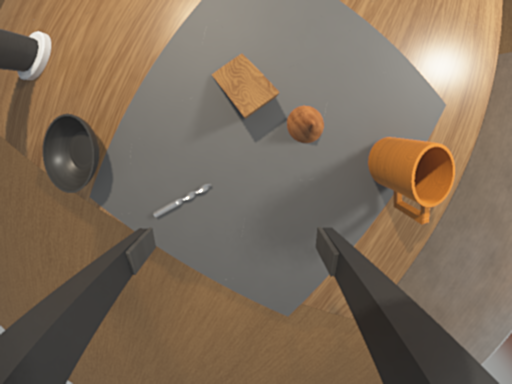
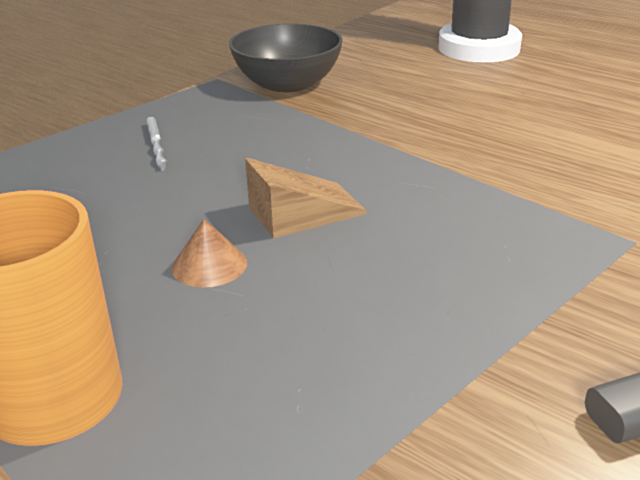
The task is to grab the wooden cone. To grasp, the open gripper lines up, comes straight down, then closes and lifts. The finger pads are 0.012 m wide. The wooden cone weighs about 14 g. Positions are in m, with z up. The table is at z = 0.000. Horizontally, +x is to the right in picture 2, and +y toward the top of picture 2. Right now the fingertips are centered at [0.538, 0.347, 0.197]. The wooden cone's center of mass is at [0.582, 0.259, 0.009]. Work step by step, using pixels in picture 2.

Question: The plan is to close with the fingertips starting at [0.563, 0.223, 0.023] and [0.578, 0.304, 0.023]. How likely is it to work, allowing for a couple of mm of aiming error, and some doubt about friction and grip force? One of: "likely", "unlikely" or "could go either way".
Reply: Open fingertips: [165, 268] and [207, 200]
Their height above the table: 0.023 m
Way in: clear.
The fingers overlap it by 0.002 m from their tips.
They only catch its edge, so the first finger pushes it aside.
Answer: unlikely
